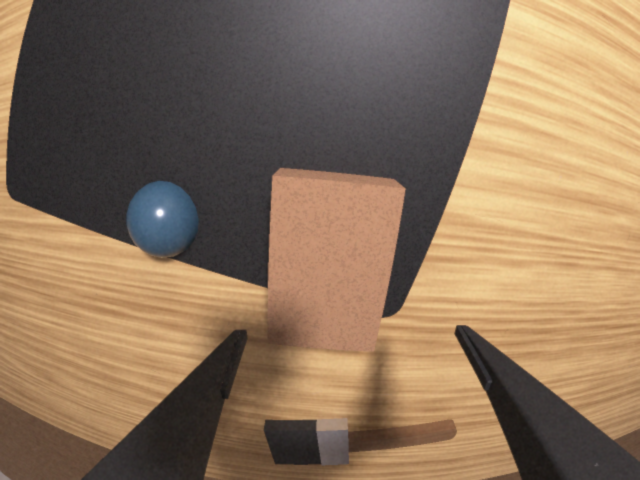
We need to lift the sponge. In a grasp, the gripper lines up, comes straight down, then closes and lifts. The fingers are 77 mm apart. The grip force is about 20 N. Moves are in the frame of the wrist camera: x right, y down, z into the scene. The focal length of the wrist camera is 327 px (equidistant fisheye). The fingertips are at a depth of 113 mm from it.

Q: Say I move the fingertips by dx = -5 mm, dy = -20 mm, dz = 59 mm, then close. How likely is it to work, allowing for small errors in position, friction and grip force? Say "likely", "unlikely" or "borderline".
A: borderline
